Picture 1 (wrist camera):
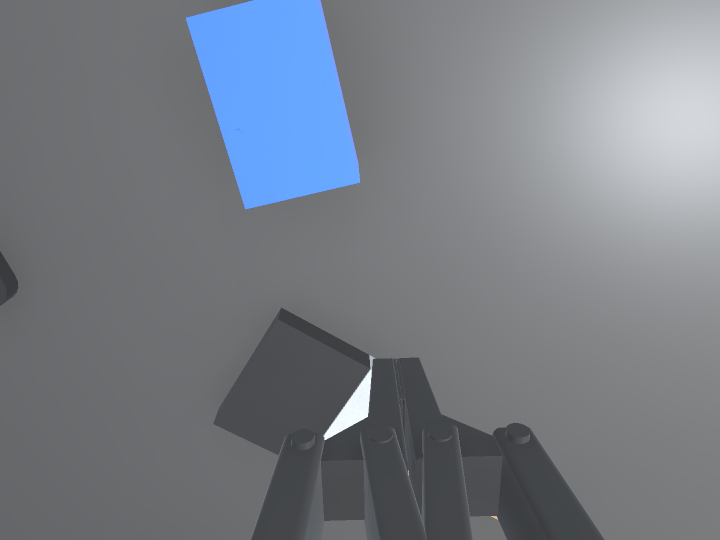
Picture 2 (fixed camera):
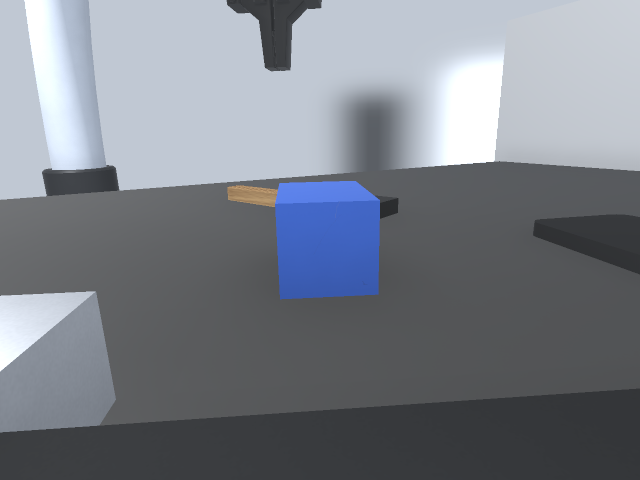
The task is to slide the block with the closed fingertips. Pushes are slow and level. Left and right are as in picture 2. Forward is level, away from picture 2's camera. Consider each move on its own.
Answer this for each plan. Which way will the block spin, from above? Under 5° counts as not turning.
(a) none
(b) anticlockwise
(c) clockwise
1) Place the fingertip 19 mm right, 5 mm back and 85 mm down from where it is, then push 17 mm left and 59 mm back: b
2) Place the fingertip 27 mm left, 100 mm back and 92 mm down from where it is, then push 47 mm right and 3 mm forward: b
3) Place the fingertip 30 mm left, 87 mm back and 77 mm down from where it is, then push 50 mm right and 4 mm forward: b
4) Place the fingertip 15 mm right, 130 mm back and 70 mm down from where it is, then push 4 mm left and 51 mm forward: c
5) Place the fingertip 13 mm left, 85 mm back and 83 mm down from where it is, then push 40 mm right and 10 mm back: b
